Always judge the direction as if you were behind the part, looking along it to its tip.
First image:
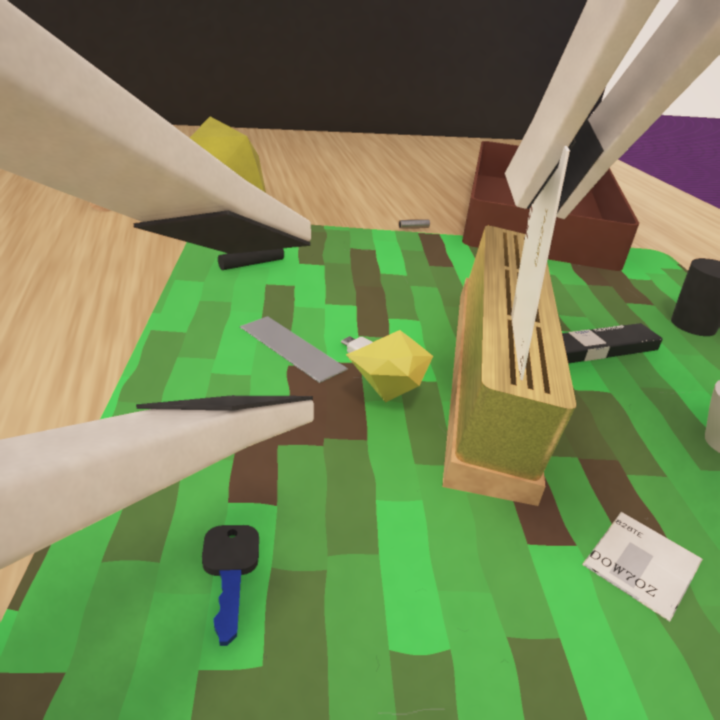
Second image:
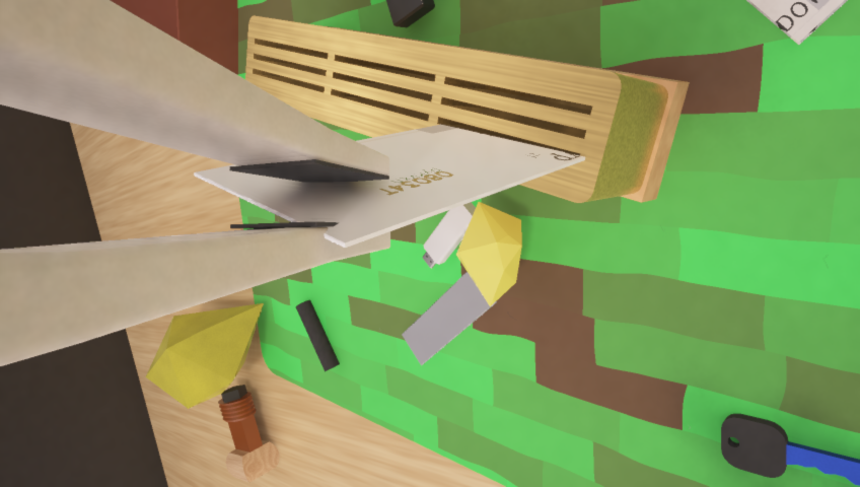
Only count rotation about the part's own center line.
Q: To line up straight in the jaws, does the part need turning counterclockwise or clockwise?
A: Counterclockwise
